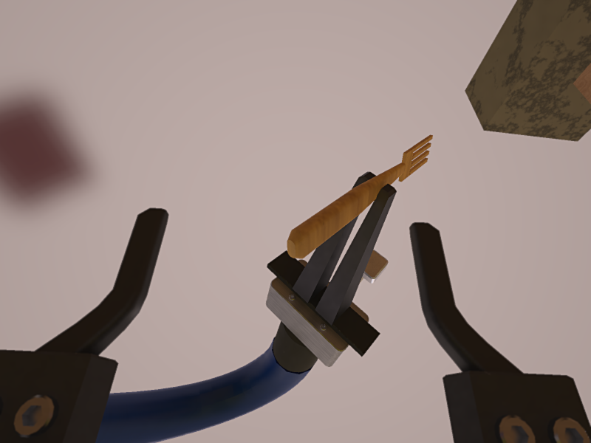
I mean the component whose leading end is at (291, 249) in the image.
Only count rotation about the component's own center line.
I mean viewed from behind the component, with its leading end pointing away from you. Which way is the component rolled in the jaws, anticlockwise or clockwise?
clockwise
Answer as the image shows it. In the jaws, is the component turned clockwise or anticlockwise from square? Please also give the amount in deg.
anticlockwise, 17°
